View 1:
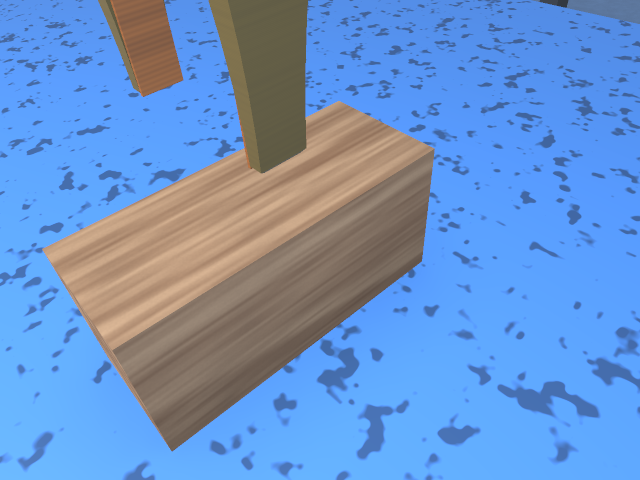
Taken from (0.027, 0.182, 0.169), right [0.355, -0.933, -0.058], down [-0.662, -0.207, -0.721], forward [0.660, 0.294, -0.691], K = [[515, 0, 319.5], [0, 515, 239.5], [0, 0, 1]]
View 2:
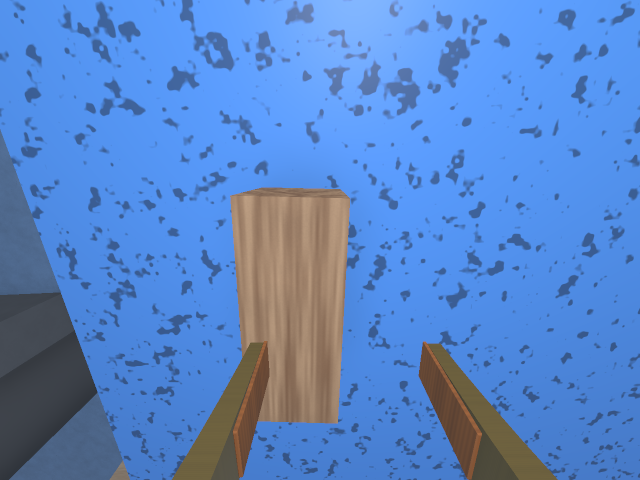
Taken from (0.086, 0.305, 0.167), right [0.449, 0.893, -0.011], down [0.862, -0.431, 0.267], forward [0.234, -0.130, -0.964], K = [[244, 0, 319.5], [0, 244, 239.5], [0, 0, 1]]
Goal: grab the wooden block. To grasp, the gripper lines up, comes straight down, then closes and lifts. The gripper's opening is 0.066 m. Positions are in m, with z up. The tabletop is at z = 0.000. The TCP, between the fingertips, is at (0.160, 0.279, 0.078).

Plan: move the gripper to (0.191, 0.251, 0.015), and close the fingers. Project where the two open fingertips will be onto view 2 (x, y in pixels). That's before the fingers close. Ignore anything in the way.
(275, 341) and (366, 341)

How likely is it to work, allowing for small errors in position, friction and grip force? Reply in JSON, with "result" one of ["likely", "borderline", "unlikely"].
{"result": "unlikely"}
